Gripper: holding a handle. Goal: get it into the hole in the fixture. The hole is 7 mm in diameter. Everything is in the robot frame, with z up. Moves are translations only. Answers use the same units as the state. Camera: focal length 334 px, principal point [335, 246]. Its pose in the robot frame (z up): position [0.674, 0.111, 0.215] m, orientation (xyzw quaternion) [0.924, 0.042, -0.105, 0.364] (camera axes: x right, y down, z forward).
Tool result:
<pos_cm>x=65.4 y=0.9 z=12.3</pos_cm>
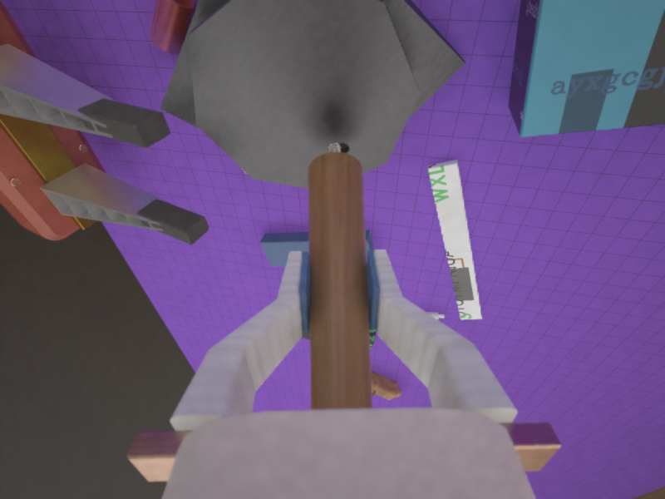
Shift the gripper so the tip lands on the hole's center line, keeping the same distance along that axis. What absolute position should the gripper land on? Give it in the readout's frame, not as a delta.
x=65.8 y=0.3 z=12.1
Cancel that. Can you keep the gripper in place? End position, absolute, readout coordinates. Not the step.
x=65.4 y=0.9 z=12.3
